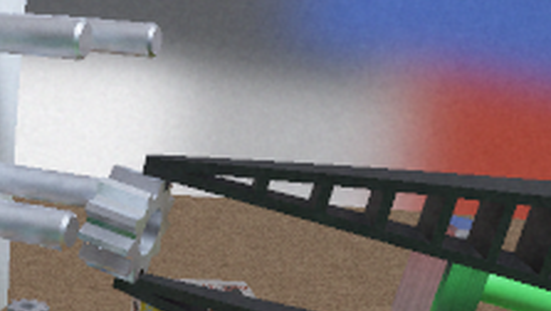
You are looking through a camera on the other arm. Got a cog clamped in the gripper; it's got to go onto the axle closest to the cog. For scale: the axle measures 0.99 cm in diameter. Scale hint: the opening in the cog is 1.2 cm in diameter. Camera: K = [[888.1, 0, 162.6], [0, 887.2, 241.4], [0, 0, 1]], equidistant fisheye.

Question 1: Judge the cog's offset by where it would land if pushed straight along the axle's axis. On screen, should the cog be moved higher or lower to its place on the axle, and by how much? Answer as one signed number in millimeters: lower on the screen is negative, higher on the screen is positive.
-5.7 mm
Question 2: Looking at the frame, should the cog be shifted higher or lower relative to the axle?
Lower
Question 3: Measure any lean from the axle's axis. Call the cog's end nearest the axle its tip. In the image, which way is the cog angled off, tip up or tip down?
Tip up
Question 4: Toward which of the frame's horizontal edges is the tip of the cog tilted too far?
Toward the top edge
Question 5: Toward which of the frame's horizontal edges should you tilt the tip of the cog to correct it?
Toward the bottom edge
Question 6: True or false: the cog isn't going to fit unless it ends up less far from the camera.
True
